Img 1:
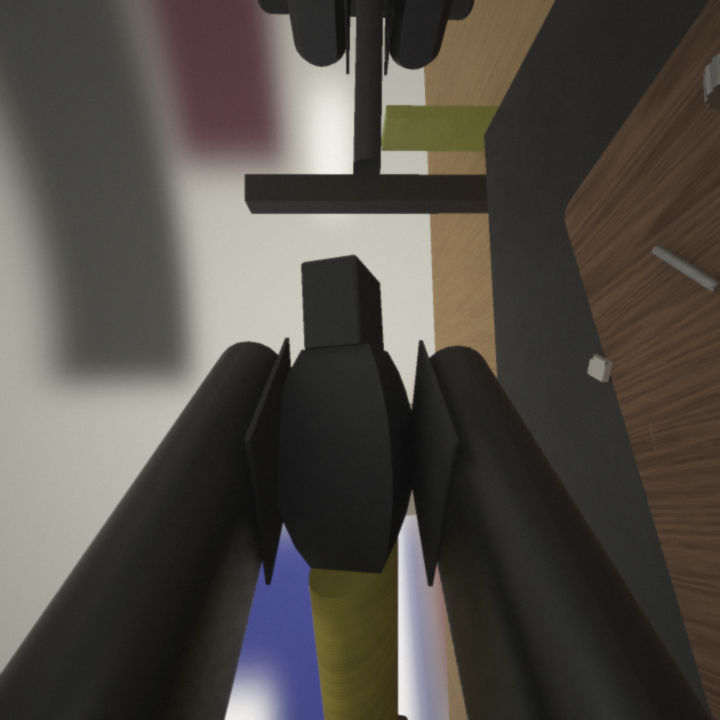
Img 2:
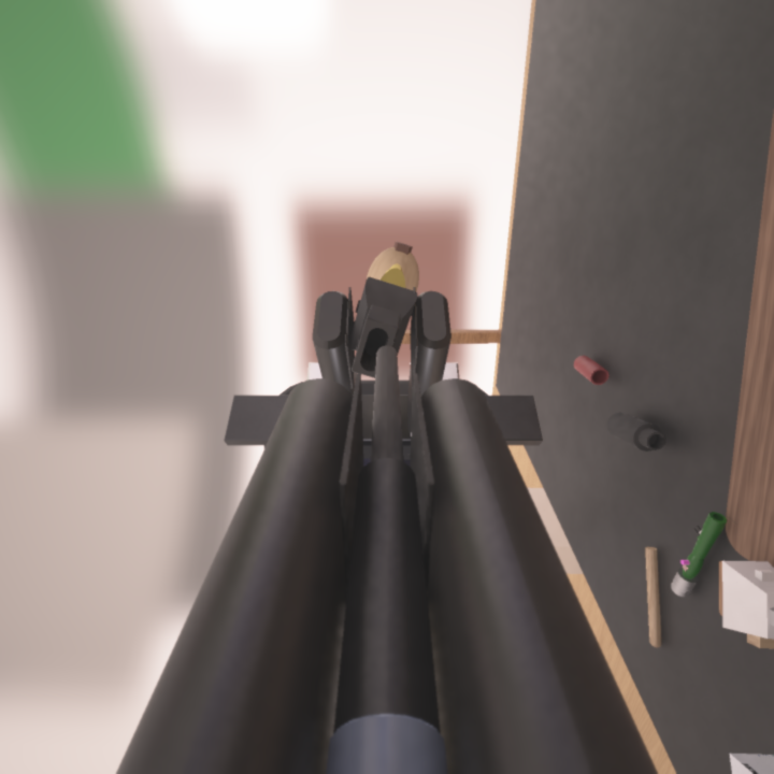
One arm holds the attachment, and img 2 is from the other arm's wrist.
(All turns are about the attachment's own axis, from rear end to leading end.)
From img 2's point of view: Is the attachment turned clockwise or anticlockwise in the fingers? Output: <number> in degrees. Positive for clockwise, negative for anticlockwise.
+17
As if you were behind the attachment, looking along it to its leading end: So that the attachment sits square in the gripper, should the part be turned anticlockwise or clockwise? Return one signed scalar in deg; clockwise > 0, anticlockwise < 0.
+17
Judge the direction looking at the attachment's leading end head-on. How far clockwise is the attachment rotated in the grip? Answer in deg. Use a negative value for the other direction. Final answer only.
+17
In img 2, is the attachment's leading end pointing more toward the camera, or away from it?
toward
